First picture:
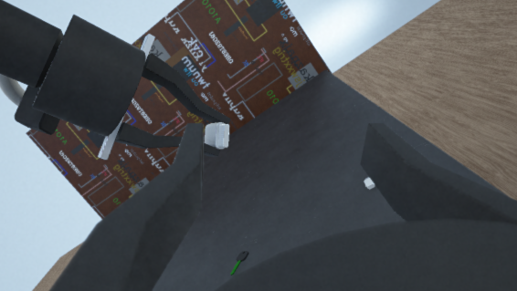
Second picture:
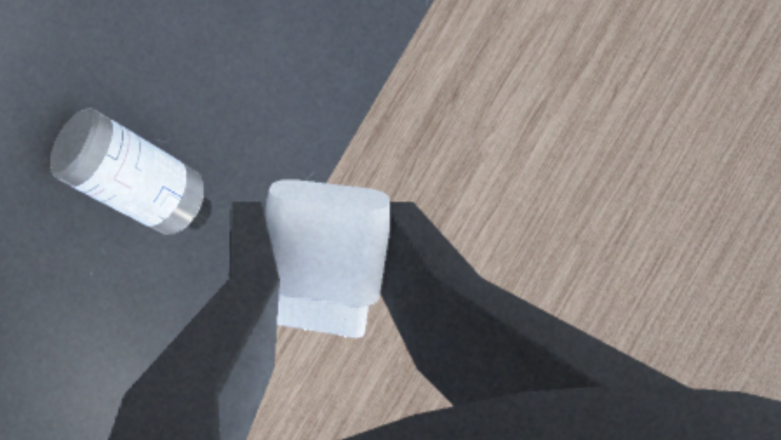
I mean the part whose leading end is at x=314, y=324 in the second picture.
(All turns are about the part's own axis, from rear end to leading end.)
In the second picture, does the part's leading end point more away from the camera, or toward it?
away
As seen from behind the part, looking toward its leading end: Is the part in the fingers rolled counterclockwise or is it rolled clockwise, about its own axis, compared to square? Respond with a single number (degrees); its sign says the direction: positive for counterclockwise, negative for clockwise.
-17
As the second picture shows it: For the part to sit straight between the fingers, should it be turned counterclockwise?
yes
